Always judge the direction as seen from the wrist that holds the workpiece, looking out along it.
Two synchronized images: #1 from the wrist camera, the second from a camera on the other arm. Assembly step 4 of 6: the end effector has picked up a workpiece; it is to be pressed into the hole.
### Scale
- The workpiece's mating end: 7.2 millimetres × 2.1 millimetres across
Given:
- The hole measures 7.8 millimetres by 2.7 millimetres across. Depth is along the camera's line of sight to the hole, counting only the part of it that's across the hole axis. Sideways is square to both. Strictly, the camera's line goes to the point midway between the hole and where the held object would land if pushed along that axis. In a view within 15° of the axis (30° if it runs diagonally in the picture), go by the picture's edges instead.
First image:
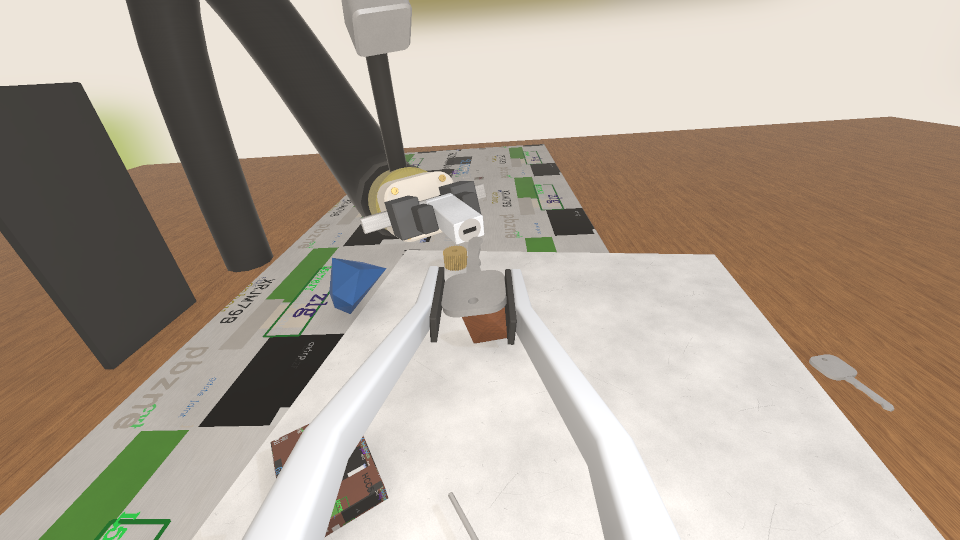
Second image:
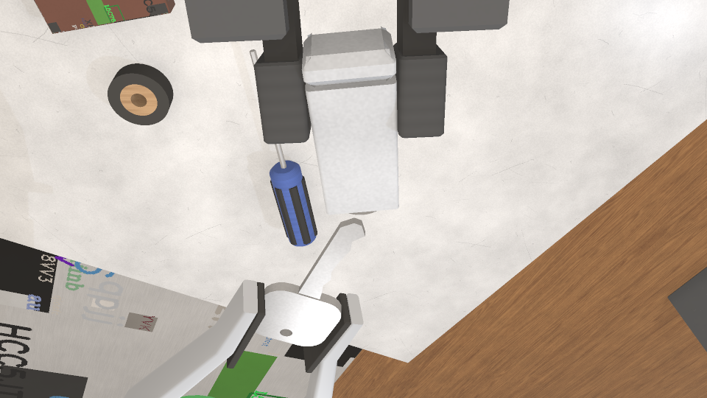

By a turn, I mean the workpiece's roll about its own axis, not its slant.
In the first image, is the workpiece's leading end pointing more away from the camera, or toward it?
away
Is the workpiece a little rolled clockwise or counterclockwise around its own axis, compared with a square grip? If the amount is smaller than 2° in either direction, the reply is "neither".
counterclockwise
